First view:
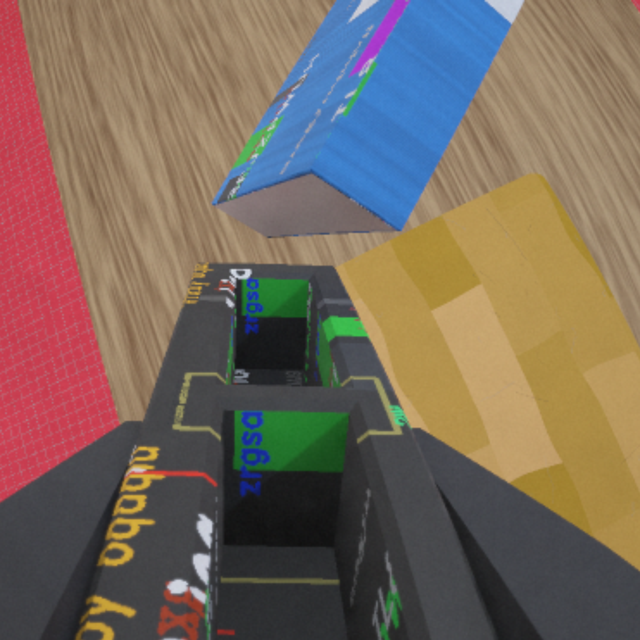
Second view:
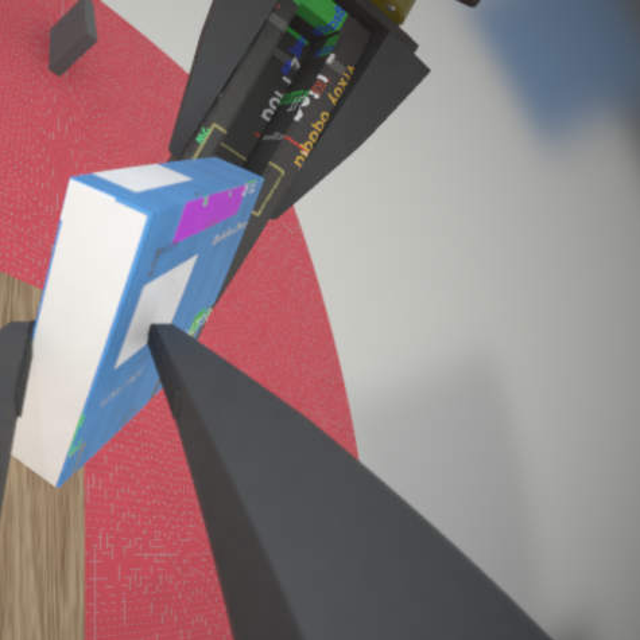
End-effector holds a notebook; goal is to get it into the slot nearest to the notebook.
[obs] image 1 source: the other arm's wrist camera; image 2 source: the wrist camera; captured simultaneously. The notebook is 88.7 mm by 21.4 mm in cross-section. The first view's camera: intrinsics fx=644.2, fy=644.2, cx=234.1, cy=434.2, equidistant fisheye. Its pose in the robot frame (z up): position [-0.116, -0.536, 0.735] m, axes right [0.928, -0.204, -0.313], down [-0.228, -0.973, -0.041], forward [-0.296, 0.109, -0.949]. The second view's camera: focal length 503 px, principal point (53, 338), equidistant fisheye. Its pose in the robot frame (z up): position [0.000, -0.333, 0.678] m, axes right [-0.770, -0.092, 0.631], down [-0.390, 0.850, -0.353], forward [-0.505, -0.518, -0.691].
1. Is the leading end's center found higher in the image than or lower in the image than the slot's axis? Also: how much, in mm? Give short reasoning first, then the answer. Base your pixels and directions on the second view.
Leading end at (203, 265), slot at (177, 268)
Gap along the axis ≈ 29.9 mm
Pushed straight in, it lands at (187, 250)
Its miss has a component of 18.2 px toward the top of the picture
Scale that way ≈ 2.05 px/mm
Offset = 18.2 / 2.05 = 8.9 mm
=> Higher, 8.9 mm
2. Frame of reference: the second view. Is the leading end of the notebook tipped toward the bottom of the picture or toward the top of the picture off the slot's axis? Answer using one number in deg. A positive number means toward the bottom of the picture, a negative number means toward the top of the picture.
-3
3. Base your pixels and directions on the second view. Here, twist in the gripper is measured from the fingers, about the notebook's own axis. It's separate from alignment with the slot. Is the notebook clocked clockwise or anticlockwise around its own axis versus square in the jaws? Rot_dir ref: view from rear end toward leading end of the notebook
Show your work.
Across its leading end, its midline runs from (181, 254) to (225, 277)
Square in the fingers, that would run from (179, 260) to (227, 270)
So it's rolled about 15° clockwise
=> Clockwise
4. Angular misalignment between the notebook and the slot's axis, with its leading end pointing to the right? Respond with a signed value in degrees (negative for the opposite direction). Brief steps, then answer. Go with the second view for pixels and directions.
Leading end at (203, 265)
50 mm back along its center line: (151, 299)
If it were straight, that would be at (240, 301)
The difference has a component of 81.8 px to the left
At about 2.92 px/mm, that's 81.8 / 2.92 = 28.0 mm
Its rear end leans asin(28.0 / 50) = 34° that way, so its leading end points to the right
=> 34
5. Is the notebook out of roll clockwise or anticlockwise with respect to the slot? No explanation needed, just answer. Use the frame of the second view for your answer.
Anticlockwise
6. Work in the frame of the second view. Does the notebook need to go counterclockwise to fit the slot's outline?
No
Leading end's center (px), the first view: (283, 213)
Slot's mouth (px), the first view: (277, 314)
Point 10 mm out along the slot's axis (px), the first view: (278, 279)
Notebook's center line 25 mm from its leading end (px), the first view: (330, 132)
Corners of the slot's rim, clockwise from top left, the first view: (236, 272), (309, 274), (343, 383), (225, 380)
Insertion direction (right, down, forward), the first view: [-0.01, 0.88, 0.48]
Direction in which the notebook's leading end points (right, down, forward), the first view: [-0.48, 0.86, 0.13]
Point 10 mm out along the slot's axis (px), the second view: (181, 273)
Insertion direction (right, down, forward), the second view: [0.04, -0.37, 0.93]
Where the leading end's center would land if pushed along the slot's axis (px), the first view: (279, 326)
